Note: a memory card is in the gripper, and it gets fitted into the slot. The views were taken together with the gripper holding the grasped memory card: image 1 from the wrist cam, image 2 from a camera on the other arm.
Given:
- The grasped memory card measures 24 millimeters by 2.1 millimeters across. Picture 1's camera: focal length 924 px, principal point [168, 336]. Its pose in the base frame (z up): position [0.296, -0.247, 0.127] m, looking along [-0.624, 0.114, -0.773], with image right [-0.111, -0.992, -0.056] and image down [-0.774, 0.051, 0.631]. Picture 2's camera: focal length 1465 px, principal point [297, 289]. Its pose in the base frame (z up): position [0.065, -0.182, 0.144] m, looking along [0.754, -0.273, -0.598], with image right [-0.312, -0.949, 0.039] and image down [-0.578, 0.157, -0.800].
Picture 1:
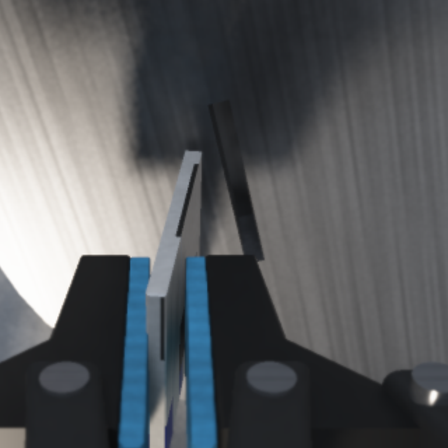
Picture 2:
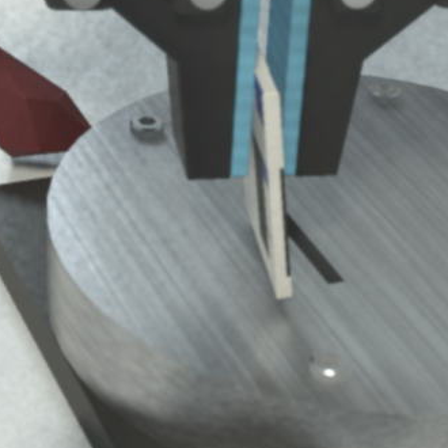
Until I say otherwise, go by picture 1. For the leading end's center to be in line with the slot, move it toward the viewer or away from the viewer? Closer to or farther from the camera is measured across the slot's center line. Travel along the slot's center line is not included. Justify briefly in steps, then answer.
Picture 1: leading end at [192, 231], slot at [237, 187]
Picture 2: leading end at [268, 250], slot at [299, 237]
Let g be the gap along the axis, d the offset away from picture 1's camera, and s the offset to the right in picture 1
s ≈ -6.7 mm
In picture 1 it looks 4.9 mm out along the axis: 0.49 g + 0.87 d + 0.05 s = 4.9
In picture 2 it looks -2.4 mm out along the axis: 0.84 g - 0.5 d + 0.21 s = -2.4
Solving: g = 1.8 mm, d = 5.0 mm
Answer: toward

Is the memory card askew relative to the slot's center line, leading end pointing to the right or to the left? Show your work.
Leading end at [192, 231]
30 mm back along its center line: [159, 373]
If it were straight, that would be at [201, 377]
The difference has a component of 41.3 px to the left
At about 9.13 px/mm, that's 41.3 / 9.13 = 4.5 mm
Its tail end leans asin(4.5 / 30) = 9° that way, so its leading end points to the right
Answer: right

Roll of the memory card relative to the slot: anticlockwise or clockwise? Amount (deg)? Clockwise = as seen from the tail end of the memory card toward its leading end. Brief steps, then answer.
Across its leading end, its midline runs from [184, 231] to [200, 232]
Matched to the slot, that would run from [184, 232] to [199, 230]
So it's rolled about 14° clockwise
Answer: 14° clockwise

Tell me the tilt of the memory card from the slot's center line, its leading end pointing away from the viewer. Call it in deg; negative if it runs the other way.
2
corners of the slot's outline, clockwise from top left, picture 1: [207, 104], [229, 99], [264, 260], [245, 264]
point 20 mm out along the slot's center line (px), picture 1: [250, 272]
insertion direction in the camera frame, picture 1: [-0.01, -0.62, 0.79]
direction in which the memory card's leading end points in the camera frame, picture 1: [0.14, -0.61, 0.78]
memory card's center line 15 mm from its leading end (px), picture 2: [261, 161]
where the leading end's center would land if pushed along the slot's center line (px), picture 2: [266, 260]
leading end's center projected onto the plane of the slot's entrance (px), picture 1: [191, 224]

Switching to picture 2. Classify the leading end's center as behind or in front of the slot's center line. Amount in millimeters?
7.1 mm in front

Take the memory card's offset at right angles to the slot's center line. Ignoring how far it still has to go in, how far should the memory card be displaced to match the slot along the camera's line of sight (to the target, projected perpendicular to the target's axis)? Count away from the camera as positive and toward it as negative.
+7.1 mm
